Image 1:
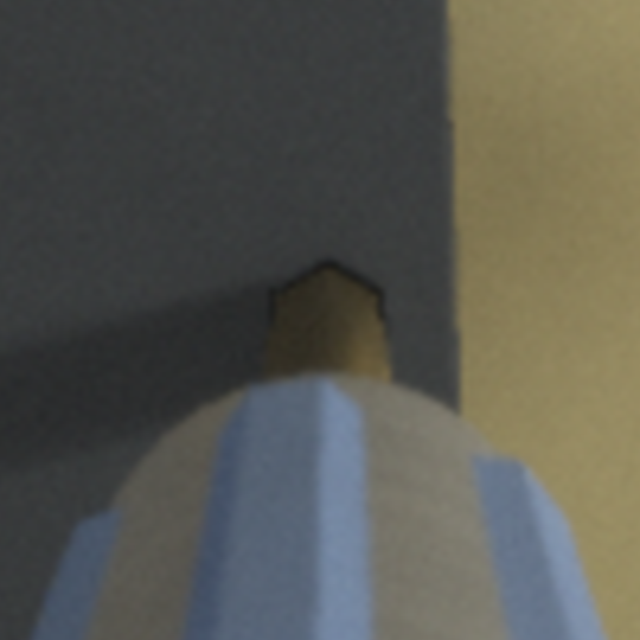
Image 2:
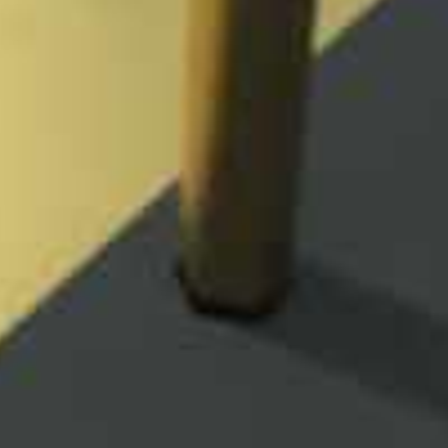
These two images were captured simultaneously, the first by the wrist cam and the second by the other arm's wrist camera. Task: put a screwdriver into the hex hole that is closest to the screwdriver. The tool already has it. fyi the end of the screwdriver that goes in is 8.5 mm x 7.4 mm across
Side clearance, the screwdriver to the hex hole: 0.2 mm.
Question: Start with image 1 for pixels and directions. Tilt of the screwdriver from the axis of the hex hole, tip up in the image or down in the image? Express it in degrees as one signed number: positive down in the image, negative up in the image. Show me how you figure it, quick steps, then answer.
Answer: Tip at [326, 324]
50 mm back along its center line: [324, 498]
If it were straight, that would be at [286, 509]
The difference has a component of 10.5 px up in the image
At about 18.29 px/mm, that's 10.5 / 18.29 = 0.6 mm
Its rear end leans asin(0.6 / 50) = 1° that way, so its tip points down in the image
Answer: 1
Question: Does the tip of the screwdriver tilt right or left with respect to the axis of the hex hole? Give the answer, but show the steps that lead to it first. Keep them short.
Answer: Tip at [326, 324]
50 mm back along its center line: [324, 498]
If it were straight, that would be at [286, 509]
The difference has a component of 38.2 px right
At about 17.97 px/mm, that's 38.2 / 17.97 = 2.1 mm
Its rear end leans asin(2.1 / 50) = 2° that way, so its tip points left
Answer: left
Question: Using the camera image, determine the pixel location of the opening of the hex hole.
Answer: [327, 322]
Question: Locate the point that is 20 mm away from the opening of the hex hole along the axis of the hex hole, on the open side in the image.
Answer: [314, 383]
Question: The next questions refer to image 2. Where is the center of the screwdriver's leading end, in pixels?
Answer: [236, 267]
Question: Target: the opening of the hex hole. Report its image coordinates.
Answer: [236, 277]
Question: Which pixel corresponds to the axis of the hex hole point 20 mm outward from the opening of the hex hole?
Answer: [258, 98]
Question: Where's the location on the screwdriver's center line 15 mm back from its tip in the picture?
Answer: [244, 132]
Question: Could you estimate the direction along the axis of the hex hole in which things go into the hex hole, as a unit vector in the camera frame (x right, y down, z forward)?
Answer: [-0.06, 0.62, 0.78]
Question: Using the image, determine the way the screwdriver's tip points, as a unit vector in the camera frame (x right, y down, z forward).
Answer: [-0.02, 0.64, 0.77]
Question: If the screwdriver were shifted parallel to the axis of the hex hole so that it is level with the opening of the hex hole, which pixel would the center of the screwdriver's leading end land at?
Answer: [234, 278]
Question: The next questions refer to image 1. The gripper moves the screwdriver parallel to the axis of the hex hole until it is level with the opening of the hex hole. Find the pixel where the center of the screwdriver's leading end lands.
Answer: [327, 320]
